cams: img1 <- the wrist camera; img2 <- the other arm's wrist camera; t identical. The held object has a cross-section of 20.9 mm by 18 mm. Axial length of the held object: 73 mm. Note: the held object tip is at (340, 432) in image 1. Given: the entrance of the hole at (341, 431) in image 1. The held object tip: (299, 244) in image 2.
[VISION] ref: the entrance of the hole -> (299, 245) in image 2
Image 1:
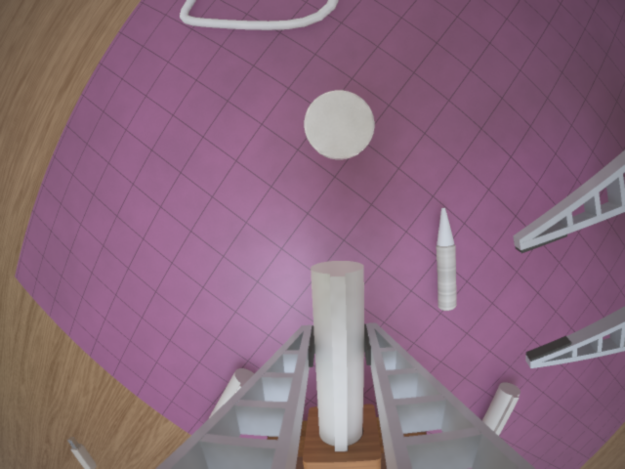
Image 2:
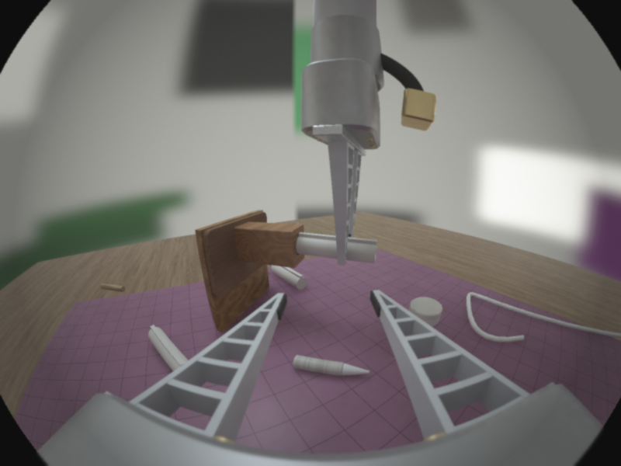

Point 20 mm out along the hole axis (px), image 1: (339, 396)
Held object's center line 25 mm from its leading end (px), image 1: (340, 385)
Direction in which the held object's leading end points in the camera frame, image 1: [0.05, 0.99, 0.15]
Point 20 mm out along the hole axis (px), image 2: (318, 247)
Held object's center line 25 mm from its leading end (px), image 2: (324, 247)
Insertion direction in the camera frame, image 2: [-0.95, -0.06, 0.30]
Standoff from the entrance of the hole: 0.5 mm
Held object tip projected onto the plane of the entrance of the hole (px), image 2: (299, 244)
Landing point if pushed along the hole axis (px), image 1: (340, 432)

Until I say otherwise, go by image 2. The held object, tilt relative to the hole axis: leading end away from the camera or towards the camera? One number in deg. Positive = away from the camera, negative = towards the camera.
1.4

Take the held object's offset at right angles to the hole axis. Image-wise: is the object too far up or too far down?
Too far up

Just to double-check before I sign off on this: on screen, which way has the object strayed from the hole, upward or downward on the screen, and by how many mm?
Upward, 1.0 mm

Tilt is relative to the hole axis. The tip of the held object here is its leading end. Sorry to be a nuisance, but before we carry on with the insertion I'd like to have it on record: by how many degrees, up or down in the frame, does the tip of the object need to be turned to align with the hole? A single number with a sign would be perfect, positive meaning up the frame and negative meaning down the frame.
-1.9°

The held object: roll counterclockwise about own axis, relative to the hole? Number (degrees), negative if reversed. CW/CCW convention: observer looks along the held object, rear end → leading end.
0.3

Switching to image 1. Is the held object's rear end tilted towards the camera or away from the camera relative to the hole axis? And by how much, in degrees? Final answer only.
1.3 deg away
